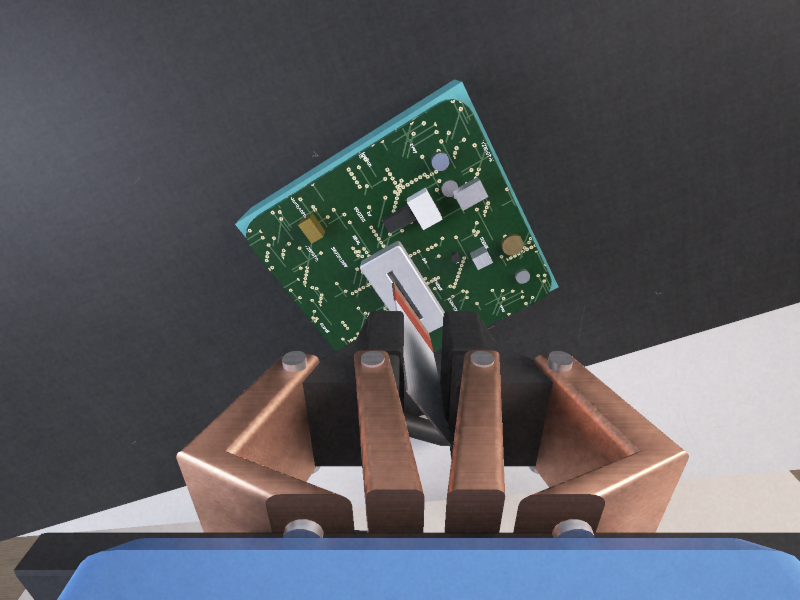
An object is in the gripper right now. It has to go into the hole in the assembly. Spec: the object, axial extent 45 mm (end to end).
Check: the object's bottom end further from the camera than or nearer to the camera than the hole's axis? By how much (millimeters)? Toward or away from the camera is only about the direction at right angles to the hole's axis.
nearer, 10.1 mm
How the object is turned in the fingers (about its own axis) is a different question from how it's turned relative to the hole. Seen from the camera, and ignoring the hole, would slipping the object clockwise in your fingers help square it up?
Yes
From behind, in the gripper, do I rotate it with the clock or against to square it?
with
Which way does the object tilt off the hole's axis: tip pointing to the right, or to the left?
left
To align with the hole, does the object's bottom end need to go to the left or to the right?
left
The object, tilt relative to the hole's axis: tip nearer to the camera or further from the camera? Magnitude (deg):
nearer, 1 degree
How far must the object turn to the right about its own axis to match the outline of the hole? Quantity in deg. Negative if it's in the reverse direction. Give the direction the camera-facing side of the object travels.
0
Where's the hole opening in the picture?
(405, 296)
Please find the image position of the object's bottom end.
(411, 309)
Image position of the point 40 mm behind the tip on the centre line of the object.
(429, 405)
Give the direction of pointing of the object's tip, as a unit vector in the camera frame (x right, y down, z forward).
[-0.09, -0.48, 0.87]
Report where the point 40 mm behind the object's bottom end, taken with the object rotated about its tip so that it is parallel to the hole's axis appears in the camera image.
(417, 403)
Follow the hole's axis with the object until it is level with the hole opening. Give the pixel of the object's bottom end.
(408, 271)
